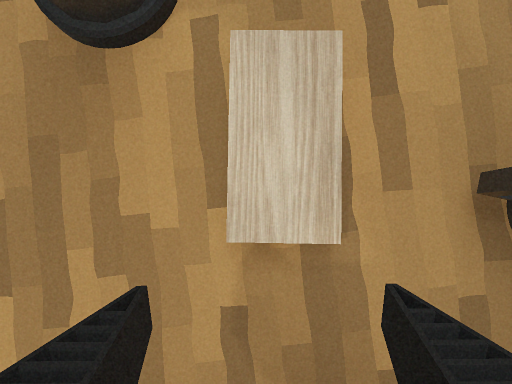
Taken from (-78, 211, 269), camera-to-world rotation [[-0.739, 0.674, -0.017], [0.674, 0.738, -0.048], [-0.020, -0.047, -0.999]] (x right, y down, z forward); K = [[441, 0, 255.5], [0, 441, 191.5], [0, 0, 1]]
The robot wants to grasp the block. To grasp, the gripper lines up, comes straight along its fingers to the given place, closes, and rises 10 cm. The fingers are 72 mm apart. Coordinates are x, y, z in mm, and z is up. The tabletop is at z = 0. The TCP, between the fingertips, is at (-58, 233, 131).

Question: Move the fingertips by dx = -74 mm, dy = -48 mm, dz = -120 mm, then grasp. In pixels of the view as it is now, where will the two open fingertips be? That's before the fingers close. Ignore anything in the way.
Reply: (241, 116) and (364, 114)

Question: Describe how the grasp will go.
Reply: A finger hits the block on the way in.

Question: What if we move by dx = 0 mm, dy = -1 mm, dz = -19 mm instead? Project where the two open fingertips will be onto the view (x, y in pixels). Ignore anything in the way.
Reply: (162, 293) and (367, 292)

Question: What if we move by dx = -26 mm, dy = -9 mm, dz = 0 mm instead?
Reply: (192, 226) and (424, 224)

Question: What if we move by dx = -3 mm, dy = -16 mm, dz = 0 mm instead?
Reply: (123, 263) and (355, 261)

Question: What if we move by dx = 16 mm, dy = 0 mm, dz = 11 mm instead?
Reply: (97, 354) and (351, 352)

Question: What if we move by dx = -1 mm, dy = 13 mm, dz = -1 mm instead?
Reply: (180, 334) and (413, 332)

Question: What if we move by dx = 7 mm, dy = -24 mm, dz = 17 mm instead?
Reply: (56, 273) and (320, 271)
